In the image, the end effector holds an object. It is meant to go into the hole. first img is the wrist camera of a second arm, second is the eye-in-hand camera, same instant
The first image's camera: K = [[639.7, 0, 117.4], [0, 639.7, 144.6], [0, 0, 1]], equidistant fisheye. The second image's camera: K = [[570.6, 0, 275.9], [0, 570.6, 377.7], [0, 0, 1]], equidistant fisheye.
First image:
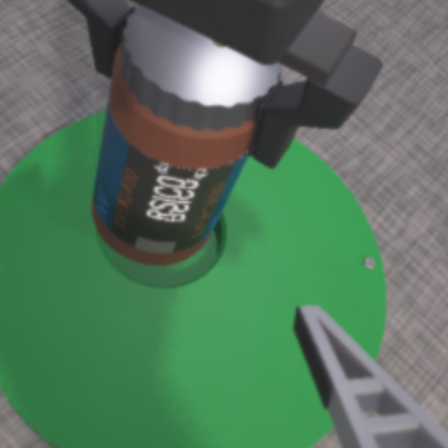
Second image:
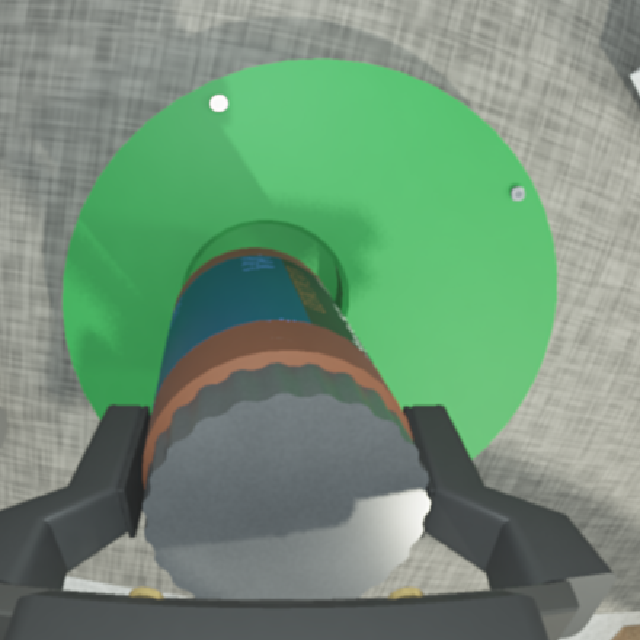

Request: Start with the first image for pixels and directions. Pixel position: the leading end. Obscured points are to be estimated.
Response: (152, 212)
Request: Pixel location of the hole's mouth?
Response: (162, 227)
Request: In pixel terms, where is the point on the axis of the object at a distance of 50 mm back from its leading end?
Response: (174, 144)
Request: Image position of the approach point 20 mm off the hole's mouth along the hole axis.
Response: (166, 205)
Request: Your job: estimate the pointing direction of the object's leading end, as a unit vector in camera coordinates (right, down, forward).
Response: [-0.12, 0.60, 0.79]
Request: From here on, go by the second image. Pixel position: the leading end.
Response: (252, 325)
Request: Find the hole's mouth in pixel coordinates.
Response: (265, 302)
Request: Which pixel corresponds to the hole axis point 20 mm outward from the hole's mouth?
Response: (266, 324)
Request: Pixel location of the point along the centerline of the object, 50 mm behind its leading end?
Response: (264, 390)
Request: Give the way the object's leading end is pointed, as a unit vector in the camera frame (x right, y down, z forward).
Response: [-0.10, -0.42, 0.90]
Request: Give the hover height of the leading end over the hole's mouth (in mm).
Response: 13.6 mm
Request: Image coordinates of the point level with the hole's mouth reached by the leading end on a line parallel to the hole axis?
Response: (252, 309)
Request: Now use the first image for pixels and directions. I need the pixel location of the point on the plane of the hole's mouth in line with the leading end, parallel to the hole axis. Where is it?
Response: (150, 226)
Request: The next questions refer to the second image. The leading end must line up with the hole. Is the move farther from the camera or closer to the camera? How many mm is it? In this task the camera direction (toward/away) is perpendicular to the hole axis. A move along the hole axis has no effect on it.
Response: Closer, 2.7 mm
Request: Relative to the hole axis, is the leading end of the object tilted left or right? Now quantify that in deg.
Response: Left, 3°
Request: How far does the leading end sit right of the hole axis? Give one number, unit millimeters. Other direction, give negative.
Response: -4.6
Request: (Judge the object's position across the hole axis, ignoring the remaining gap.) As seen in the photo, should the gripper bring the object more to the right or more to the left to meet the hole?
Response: It should bring it more to the right.
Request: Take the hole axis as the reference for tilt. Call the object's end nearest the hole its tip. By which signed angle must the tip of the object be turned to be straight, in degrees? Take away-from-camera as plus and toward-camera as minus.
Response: -4°
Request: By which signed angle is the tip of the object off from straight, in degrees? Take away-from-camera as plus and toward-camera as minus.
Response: +4°
